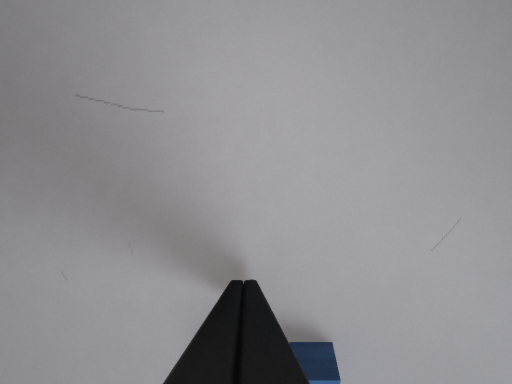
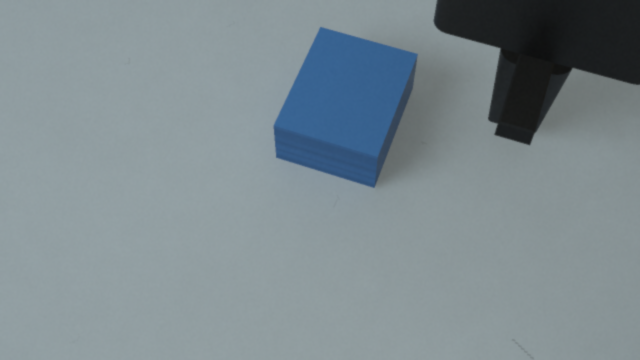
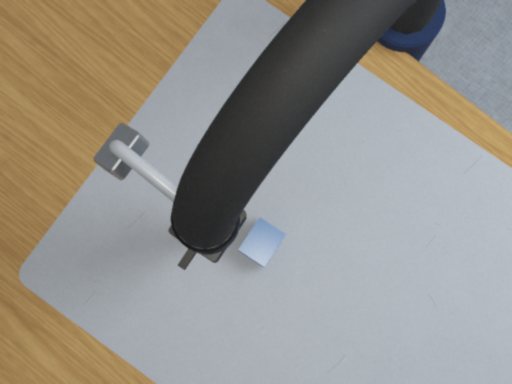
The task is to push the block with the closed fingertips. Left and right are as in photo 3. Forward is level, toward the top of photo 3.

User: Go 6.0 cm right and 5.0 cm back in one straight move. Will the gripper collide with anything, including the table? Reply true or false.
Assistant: true
